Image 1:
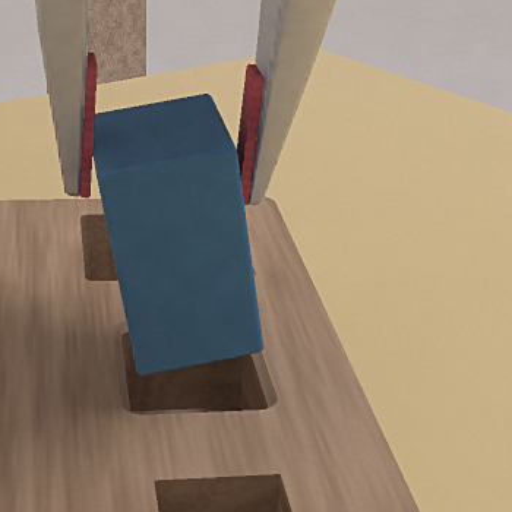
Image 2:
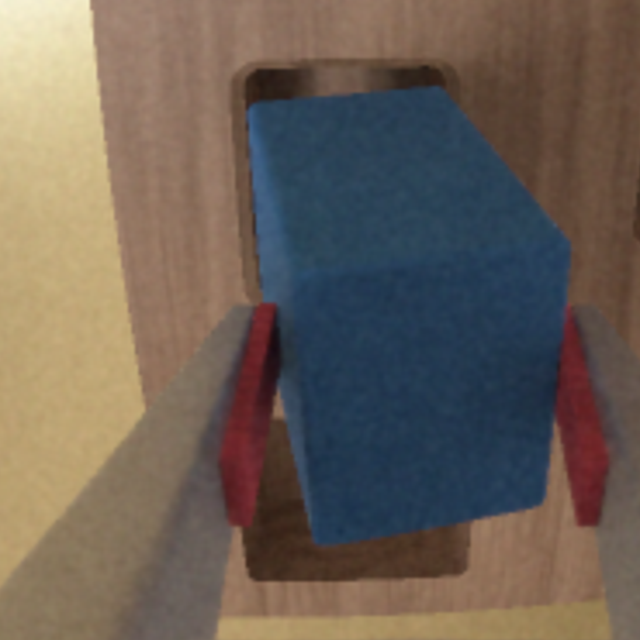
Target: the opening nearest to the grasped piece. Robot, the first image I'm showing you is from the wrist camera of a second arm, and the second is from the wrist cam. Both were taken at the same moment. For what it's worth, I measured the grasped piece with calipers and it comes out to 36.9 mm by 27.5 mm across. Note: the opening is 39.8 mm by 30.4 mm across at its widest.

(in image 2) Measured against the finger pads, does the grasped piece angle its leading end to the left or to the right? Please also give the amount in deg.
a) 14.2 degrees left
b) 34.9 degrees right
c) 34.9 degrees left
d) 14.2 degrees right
a
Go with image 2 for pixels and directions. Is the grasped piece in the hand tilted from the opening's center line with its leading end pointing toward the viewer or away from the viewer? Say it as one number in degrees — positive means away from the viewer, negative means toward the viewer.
0.0
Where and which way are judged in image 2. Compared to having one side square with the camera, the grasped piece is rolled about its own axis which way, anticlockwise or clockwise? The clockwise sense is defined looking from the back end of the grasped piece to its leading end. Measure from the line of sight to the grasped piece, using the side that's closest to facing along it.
Clockwise
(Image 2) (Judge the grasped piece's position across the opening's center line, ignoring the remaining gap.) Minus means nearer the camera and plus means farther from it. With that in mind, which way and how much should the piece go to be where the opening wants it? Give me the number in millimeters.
+2.1 mm
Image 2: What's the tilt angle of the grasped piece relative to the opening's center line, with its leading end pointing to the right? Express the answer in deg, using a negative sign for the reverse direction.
-10.0
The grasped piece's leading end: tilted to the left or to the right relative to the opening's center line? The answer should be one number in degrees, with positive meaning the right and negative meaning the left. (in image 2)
-10.0
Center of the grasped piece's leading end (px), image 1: (191, 325)
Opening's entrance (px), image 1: (191, 362)
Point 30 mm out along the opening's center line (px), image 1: (194, 243)
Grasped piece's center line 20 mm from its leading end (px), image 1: (177, 244)
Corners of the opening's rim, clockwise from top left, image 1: (120, 324), (243, 320), (270, 404), (131, 410)
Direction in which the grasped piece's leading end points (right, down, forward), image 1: [0.13, 0.84, 0.52]
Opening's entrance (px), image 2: (346, 192)
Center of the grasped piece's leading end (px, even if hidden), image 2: (350, 212)
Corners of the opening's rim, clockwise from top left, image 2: (241, 73), (448, 70), (441, 298), (257, 302)
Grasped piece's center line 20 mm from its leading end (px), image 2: (381, 283)
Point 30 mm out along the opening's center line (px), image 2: (349, 296)
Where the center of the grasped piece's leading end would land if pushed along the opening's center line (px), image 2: (349, 180)
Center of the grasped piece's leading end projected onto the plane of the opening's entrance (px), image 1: (190, 367)
